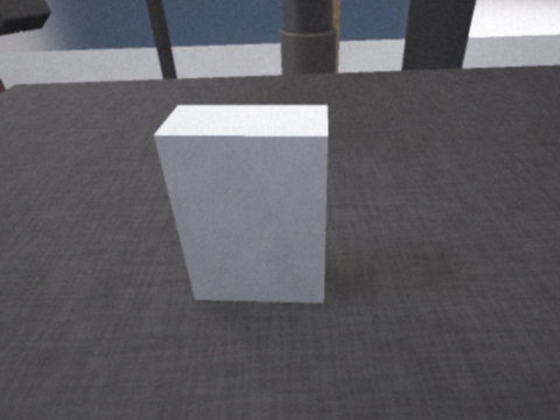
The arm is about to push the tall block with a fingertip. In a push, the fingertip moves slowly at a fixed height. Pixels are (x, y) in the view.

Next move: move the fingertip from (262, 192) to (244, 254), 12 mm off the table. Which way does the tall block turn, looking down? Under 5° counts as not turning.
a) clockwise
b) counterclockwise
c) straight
b
